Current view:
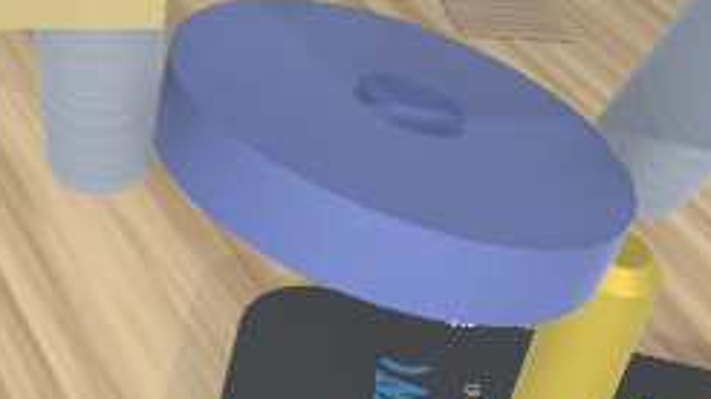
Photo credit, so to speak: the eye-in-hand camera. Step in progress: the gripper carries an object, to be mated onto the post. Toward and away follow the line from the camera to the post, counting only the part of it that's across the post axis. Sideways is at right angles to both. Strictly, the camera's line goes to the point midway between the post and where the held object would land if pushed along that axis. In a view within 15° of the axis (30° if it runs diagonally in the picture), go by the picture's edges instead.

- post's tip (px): (619, 247)
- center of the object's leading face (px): (384, 177)
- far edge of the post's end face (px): (622, 228)
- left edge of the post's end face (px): (588, 236)
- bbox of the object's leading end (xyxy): [150, 64, 602, 327]
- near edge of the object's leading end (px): (331, 289)
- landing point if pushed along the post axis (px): (374, 224)

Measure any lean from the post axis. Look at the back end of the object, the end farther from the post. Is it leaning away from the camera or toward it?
Away

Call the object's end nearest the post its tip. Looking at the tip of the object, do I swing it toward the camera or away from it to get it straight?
Away

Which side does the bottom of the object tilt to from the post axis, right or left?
left

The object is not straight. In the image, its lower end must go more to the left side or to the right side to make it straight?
right
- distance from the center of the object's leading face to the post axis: 25.7 mm
